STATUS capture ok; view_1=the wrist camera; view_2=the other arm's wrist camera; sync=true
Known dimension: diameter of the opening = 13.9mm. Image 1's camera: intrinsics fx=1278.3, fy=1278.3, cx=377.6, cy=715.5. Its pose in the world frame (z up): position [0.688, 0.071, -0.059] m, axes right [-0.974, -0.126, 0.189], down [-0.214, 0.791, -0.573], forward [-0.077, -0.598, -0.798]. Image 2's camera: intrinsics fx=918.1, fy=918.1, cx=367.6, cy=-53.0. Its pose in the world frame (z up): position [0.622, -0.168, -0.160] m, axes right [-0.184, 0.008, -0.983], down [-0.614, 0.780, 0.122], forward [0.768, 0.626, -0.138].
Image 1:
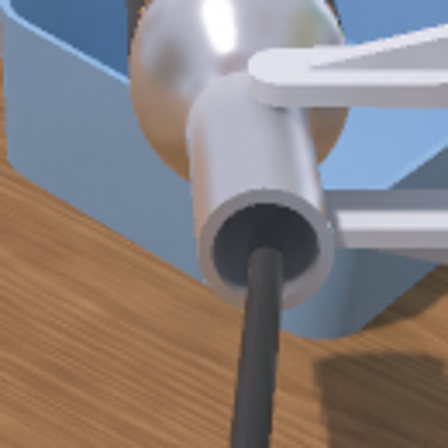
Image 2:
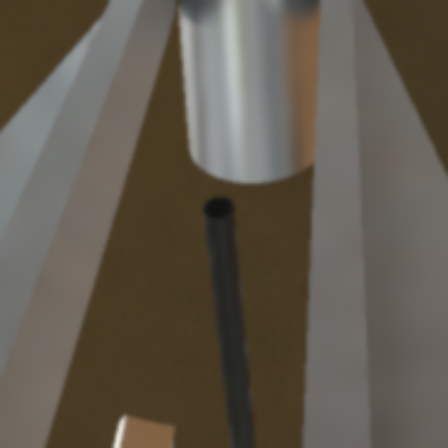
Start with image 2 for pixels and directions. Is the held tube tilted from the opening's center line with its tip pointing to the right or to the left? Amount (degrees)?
1° left

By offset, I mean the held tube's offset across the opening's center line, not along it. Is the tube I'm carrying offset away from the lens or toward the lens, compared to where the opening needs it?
It's offset away from the lens.

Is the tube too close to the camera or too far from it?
Too far

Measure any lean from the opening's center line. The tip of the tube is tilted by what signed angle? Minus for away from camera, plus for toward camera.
+8°

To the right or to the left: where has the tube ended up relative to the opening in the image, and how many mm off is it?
To the left, 6 mm
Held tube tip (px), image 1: (267, 263)
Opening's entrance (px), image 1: (266, 253)
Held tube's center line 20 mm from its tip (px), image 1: (257, 365)
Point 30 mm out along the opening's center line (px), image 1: (287, 398)
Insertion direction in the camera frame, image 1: [-0.13, -0.78, 0.61]
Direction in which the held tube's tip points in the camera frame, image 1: [0.00, -0.79, 0.62]
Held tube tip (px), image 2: (218, 207)
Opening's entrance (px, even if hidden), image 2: (258, 140)
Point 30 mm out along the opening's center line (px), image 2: (265, 312)
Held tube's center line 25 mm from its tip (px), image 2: (230, 324)
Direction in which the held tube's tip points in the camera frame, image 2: [0.01, -0.85, -0.52]
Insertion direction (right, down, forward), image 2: [0.01, -0.92, -0.40]
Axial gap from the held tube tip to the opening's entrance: 12 mm
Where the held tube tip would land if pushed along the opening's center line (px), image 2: (214, 137)
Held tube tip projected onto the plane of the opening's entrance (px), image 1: (260, 211)
